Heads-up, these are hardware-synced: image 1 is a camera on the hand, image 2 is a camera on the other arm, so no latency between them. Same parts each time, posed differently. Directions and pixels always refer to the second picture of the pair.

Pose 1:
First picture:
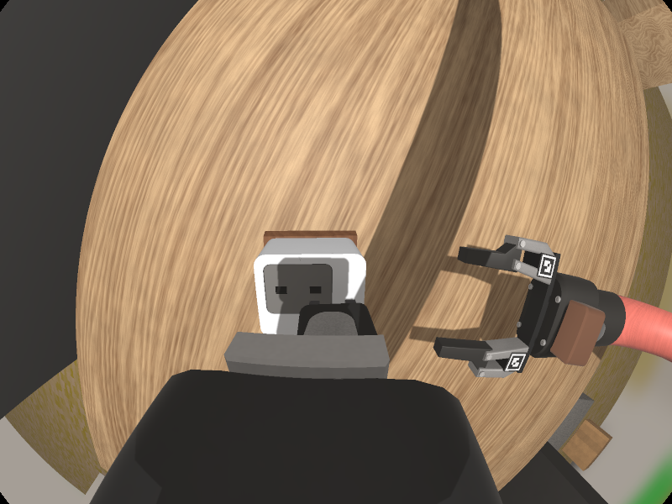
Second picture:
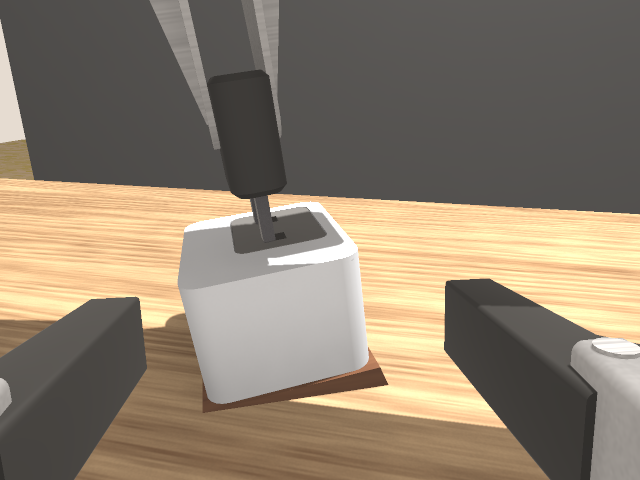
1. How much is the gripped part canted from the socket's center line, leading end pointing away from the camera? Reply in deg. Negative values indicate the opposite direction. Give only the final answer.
-1
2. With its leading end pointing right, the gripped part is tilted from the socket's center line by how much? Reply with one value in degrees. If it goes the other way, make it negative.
1
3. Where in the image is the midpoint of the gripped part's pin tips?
[264, 230]
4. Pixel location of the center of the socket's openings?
[274, 227]
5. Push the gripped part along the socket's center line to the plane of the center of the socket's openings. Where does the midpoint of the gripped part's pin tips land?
[267, 248]

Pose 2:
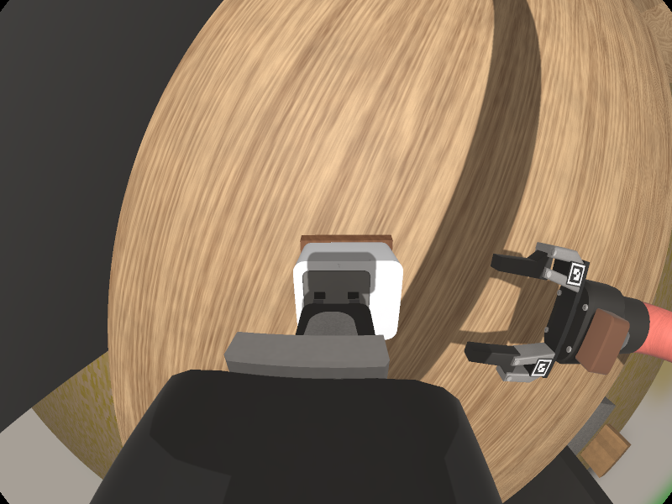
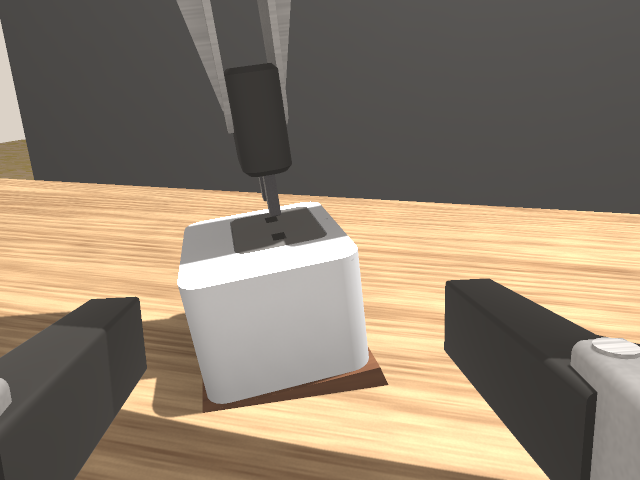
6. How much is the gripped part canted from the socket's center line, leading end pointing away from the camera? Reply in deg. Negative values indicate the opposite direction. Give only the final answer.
0
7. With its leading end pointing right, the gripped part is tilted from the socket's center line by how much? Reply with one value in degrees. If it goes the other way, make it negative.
0
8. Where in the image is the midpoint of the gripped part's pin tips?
[271, 206]
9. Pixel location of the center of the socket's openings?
[274, 227]
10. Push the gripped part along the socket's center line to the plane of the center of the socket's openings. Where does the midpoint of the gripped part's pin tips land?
[274, 227]
